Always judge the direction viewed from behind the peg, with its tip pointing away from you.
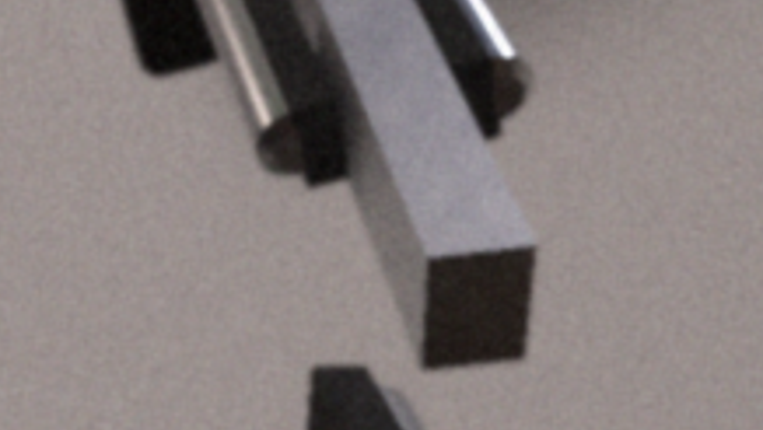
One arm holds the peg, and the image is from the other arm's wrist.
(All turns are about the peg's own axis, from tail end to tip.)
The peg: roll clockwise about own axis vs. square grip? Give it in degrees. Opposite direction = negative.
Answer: -10
